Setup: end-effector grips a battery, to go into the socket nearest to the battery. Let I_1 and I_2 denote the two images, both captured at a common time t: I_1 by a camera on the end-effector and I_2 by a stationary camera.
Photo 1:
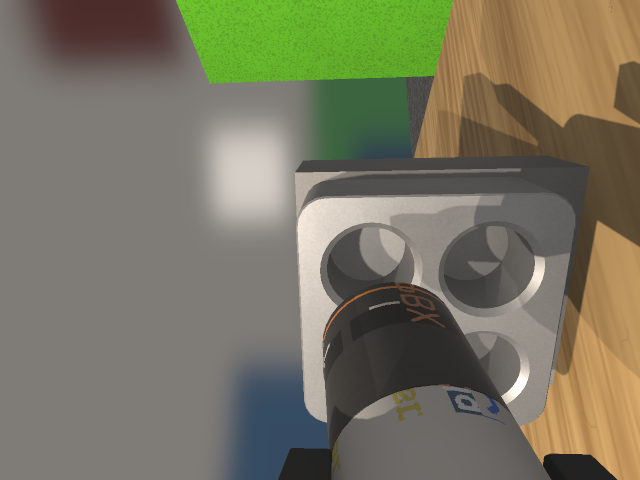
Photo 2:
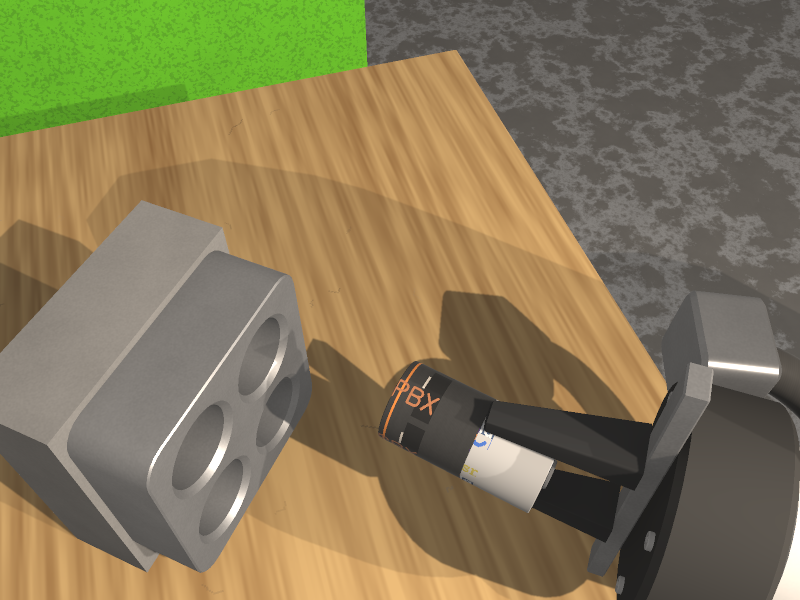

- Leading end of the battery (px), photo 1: x=388, y=340
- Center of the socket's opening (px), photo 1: x=370, y=271
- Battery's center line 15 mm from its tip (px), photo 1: x=405, y=395
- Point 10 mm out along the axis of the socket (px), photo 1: x=373, y=285
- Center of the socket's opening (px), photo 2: x=264, y=358
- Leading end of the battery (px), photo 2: x=397, y=398
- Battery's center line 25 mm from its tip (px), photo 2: x=470, y=434
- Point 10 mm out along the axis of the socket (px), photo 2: x=291, y=369
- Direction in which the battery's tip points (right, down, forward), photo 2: [-0.88, -0.41, 0.22]
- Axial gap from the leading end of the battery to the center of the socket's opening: 44.8 mm
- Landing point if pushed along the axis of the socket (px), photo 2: x=271, y=350
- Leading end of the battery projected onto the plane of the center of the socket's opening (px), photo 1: x=373, y=258

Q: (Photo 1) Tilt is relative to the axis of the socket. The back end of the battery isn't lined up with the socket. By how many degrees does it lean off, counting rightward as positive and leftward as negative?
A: +4°

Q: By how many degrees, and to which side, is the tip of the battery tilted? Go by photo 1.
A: 4° to the left

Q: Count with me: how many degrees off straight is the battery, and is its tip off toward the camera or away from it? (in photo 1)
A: 5 degrees, toward the camera.

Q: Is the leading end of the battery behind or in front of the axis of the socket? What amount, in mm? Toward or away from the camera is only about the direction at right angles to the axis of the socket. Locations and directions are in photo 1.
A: In front, 3.9 mm

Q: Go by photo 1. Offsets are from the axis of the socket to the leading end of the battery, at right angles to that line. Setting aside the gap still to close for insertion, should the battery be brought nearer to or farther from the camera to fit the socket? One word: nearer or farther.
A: farther
